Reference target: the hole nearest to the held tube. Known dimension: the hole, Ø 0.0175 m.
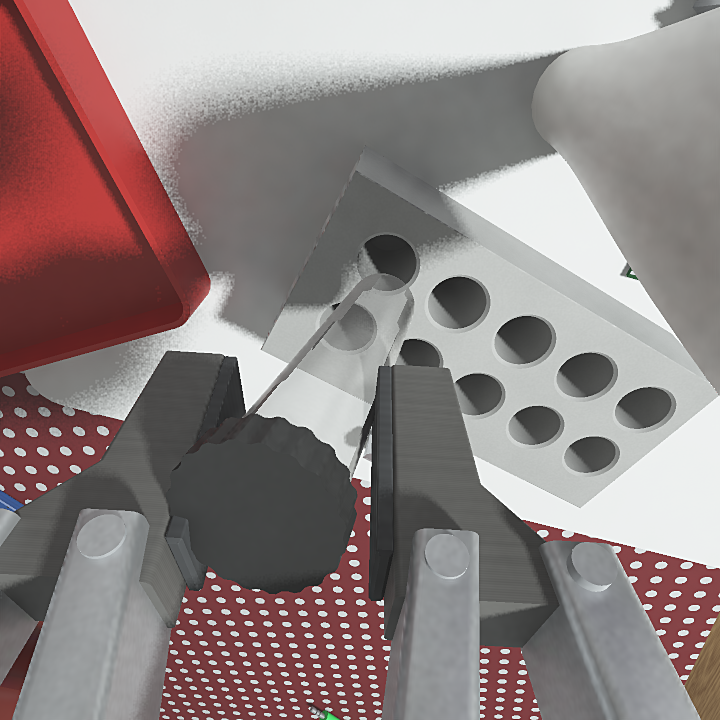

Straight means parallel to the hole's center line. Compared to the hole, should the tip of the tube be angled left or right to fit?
Left.
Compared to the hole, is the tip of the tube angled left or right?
Right.
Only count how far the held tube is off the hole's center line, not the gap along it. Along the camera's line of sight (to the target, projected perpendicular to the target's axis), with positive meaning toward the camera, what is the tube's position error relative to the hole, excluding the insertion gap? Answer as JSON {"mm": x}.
{"mm": -1.0}
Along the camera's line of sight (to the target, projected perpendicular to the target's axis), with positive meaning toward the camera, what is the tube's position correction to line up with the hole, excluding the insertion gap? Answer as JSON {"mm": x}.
{"mm": 1.0}
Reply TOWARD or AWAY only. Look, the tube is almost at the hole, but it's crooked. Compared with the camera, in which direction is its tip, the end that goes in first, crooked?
AWAY
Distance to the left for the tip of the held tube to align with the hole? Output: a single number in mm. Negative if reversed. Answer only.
-0.1
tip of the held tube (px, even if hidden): [382, 304]
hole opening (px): [386, 265]
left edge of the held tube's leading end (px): [354, 300]
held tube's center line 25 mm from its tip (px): [362, 339]
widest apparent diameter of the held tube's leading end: 58 px
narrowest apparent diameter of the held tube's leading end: 55 px
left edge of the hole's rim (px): [356, 262]
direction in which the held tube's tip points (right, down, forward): [0.21, -0.39, 0.90]
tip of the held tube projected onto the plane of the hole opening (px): [385, 268]
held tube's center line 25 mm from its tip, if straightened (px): [377, 356]
